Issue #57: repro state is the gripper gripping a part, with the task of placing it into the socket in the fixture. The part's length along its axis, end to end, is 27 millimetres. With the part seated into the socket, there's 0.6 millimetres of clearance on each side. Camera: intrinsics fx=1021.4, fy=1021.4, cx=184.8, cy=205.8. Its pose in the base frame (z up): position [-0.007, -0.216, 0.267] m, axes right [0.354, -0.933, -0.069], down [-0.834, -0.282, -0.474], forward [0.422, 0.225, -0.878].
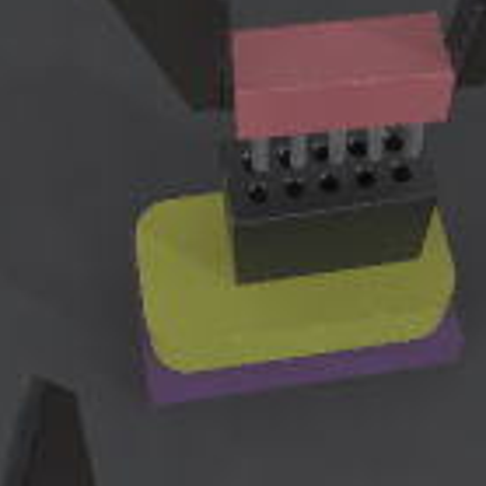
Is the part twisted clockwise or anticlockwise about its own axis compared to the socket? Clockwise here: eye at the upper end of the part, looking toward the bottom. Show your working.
Across its bottom, its midline runs from (251, 152) to (415, 137)
Matched to the socket, that would run from (252, 156) to (414, 133)
So it's rolled about 4° clockwise
Answer: clockwise
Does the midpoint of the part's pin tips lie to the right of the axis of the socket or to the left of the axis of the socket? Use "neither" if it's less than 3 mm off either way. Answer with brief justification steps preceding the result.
Bottom at (333, 145), socket at (326, 167)
Gap along the axis ≈ 12.4 mm
Pushed straight in, it lands at (330, 174)
Its miss has a component of 4.5 px to the right
Scale that way ≈ 4.5 px/mm
Offset = 4.5 / 4.5 = 1.0 mm
Answer: neither
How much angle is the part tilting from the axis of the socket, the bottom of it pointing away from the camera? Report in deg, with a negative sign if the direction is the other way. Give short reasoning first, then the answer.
Bottom at (333, 145)
20 mm back along its center line: (336, 78)
If it were straight, that would be at (339, 91)
The difference has a component of 12.9 px further from the camera
At about 4.19 px/mm, that's 12.9 / 4.19 = 3.1 mm
Its upper end leans asin(3.1 / 20) = 9° that way, so its bottom points nearer to the camera
Answer: -9
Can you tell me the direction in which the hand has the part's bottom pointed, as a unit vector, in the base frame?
[-0.14, -0.07, -0.99]
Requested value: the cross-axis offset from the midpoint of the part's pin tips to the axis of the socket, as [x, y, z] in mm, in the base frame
[1.4, 1.3, 0.0]
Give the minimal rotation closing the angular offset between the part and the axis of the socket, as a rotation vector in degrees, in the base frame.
[4, -8, 0]
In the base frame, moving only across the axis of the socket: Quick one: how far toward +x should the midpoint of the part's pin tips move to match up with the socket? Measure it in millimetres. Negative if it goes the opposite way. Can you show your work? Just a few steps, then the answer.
Move to the right ≈ -1.0 mm, along [0.20, -0.98, 0.00]
Move further from the camera ≈ 1.6 mm, along [0.98, 0.20, 0.00]
x: -1.0 × 0.2 + 1.6 × 0.98 = 1.4 mm
Answer: 1.4
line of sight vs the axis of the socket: 31 degrees
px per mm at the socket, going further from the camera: 3.8
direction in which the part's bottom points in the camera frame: [0.08, 0.61, 0.79]
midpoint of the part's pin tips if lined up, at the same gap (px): (329, 138)
